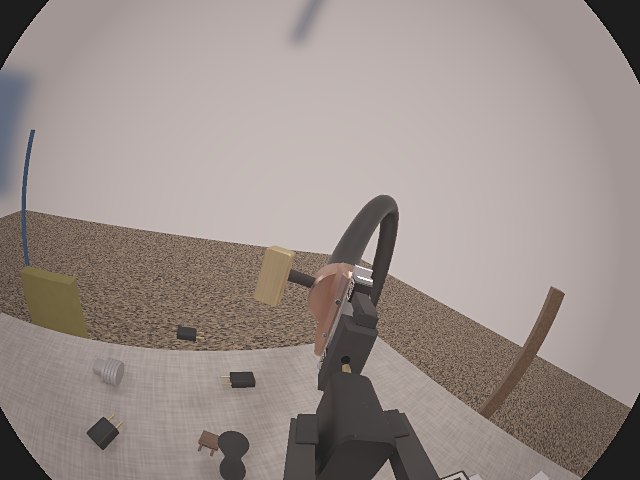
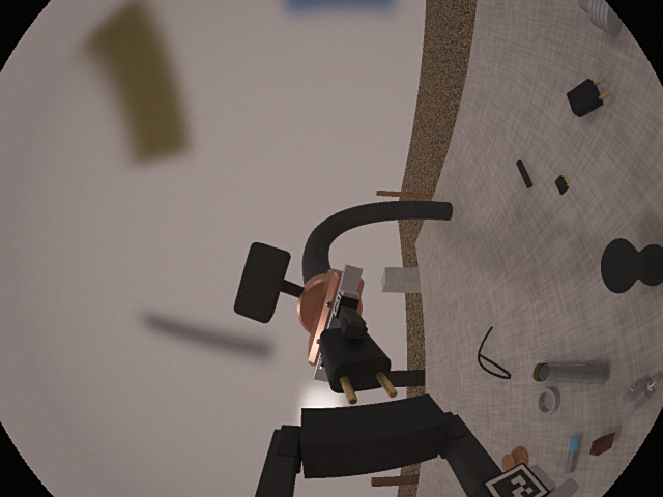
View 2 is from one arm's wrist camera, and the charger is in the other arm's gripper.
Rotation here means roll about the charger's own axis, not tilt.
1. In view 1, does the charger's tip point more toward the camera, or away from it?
Away
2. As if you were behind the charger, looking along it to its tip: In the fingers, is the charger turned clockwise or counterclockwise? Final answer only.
Clockwise
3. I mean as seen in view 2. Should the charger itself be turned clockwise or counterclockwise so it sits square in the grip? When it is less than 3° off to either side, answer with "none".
Clockwise
